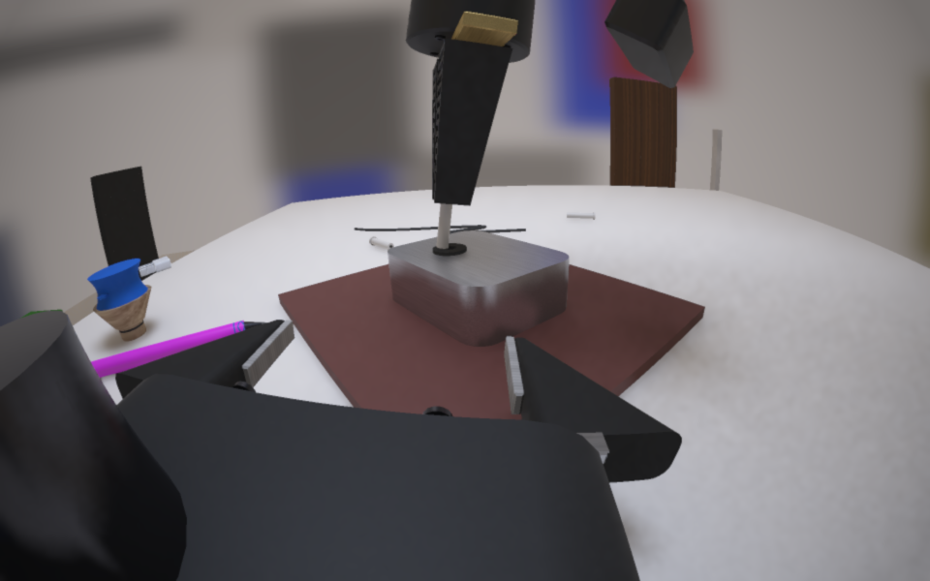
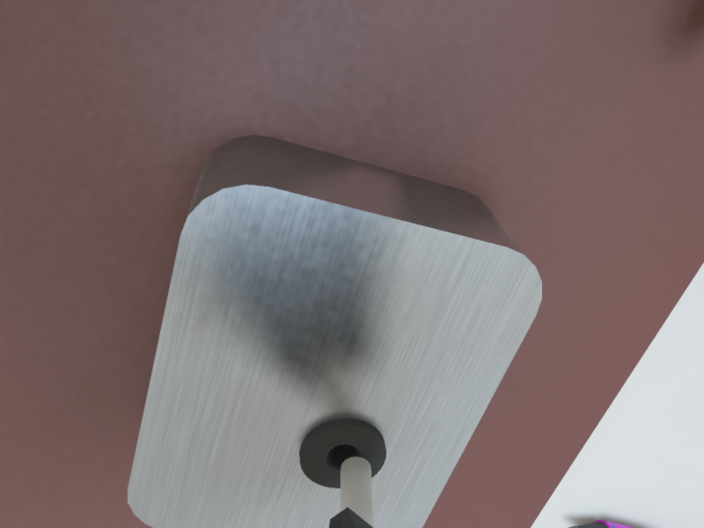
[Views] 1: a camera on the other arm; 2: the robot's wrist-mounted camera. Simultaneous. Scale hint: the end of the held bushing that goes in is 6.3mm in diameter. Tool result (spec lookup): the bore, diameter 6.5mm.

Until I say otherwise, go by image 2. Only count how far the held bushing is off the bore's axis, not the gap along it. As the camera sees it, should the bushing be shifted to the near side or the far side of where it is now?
the near side
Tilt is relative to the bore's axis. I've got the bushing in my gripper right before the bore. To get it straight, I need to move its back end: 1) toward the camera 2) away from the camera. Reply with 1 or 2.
2
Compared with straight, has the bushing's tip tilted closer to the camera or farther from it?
Farther from the camera.
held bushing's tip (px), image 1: [442, 247]
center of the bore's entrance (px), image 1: [449, 247]
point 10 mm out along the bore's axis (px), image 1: [448, 229]
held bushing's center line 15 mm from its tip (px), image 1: [445, 218]
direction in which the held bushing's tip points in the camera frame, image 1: [-0.11, 0.93, 0.35]
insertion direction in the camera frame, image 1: [0.04, 0.93, 0.38]
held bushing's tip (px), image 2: [355, 468]
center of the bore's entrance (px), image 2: [343, 457]
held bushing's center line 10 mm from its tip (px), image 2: [356, 505]
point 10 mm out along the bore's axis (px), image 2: [348, 497]
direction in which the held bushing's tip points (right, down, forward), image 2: [0.00, -0.37, 0.93]
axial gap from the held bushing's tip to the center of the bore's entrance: 1 mm
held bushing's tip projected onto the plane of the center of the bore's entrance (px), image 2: [355, 466]
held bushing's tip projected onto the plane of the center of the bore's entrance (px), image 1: [442, 248]
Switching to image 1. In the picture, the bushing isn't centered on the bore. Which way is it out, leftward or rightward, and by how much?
Leftward, 4 mm
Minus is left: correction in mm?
4 mm
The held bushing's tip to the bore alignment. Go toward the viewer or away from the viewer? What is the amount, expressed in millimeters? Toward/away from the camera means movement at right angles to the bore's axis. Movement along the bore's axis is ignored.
0 mm
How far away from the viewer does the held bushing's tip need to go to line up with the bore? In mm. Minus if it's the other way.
0
